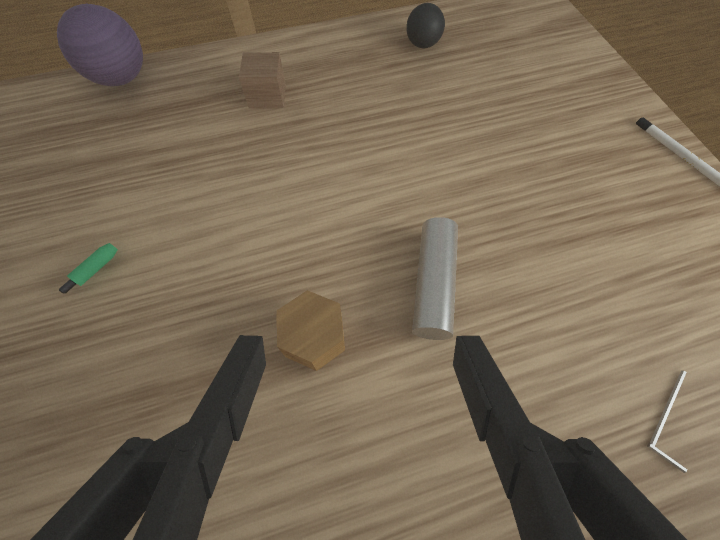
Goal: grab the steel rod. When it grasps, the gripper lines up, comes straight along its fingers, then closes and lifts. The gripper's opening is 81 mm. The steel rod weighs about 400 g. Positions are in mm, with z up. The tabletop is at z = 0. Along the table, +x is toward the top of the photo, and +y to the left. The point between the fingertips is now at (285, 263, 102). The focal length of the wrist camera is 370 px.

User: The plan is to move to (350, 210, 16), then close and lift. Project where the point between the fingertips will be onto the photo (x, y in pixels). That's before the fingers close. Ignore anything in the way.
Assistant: (433, 287)

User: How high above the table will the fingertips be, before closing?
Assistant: 16 mm

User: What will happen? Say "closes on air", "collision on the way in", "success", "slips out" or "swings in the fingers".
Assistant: success
